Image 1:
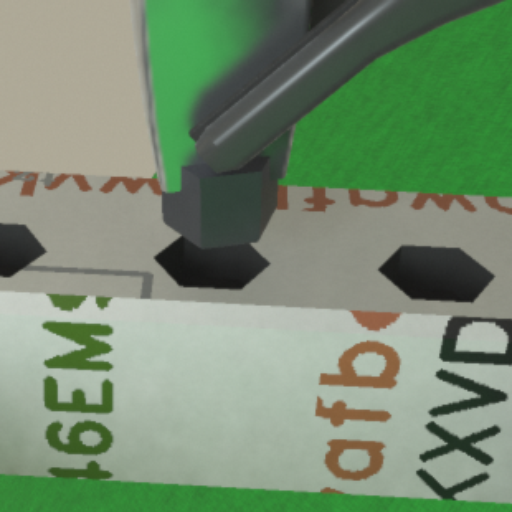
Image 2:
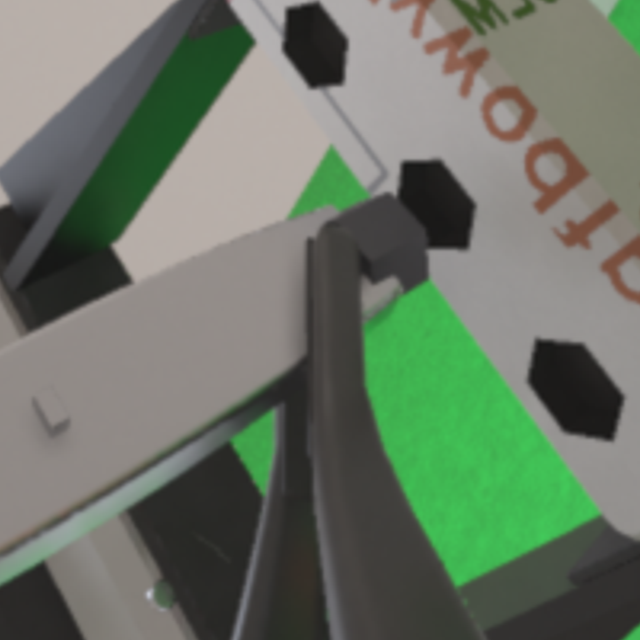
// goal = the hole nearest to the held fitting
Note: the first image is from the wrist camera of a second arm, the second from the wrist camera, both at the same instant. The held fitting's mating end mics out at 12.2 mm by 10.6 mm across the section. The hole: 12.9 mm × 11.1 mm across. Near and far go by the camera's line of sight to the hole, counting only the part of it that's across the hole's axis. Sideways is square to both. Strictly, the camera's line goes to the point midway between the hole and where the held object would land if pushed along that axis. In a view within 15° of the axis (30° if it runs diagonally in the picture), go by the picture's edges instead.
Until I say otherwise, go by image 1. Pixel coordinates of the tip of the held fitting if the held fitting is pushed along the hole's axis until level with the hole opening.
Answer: (217, 269)
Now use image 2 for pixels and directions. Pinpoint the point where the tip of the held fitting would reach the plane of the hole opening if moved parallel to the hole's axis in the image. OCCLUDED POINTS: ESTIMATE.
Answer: (430, 216)
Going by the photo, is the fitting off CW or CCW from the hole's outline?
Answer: It's off 13° CCW.
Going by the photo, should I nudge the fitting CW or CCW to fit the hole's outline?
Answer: Nudge it 13° CW.
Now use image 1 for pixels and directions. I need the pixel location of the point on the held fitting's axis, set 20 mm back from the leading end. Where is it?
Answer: (220, 41)
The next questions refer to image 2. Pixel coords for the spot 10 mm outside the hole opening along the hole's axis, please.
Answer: (379, 238)
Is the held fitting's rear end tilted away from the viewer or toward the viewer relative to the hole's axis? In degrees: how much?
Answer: away, 6 deg
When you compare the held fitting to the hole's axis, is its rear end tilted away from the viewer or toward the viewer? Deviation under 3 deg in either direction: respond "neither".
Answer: away
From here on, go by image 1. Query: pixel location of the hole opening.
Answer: (211, 260)
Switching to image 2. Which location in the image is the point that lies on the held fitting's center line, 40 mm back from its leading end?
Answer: (91, 410)
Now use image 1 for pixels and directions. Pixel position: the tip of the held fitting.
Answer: (220, 217)
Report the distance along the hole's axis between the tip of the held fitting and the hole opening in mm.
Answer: 6.4 mm
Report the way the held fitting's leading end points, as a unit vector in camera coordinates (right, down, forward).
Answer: [0.02, 0.72, 0.69]
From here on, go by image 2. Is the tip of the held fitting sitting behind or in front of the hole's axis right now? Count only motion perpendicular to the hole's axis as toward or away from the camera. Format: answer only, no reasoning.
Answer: behind
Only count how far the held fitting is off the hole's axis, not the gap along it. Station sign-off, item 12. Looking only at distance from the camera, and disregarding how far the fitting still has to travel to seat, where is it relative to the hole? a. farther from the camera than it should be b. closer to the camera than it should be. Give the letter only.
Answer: a
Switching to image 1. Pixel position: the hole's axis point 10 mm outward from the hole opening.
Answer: (216, 178)
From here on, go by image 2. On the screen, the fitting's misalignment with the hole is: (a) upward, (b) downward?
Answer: (b) downward
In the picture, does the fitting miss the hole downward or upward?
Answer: It misses downward in the picture.
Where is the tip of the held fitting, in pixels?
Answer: (396, 237)
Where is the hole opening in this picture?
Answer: (434, 204)
